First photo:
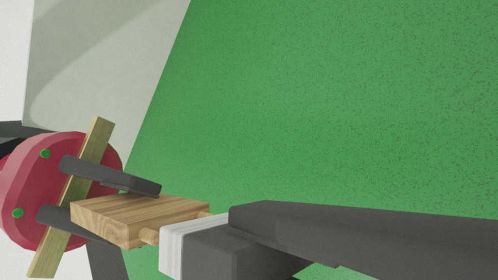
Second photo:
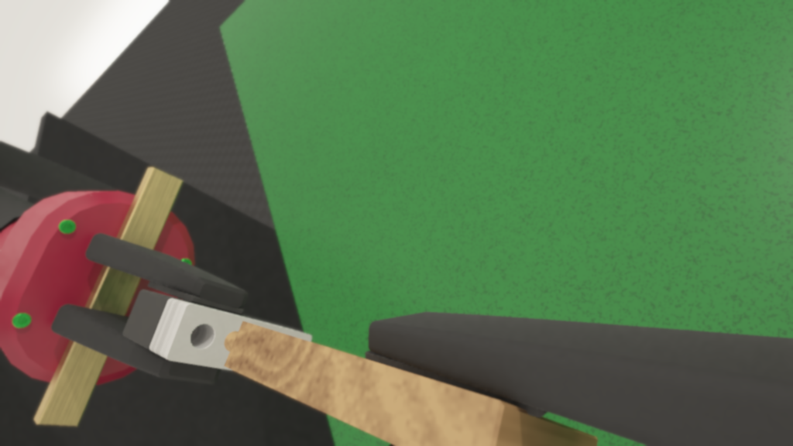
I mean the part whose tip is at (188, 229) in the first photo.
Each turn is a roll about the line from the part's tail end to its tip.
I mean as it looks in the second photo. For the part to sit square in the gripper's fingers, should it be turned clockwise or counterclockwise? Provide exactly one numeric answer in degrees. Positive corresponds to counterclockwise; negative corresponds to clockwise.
23
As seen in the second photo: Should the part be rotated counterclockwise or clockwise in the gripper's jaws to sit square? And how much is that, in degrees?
Counterclockwise, 23 degrees
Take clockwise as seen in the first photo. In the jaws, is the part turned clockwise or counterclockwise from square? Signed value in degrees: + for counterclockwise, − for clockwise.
23
